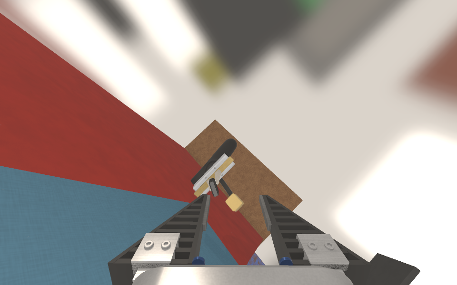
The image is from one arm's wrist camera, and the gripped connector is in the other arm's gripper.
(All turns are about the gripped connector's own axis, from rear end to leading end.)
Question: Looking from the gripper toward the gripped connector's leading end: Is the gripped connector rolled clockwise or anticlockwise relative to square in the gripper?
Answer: Anticlockwise
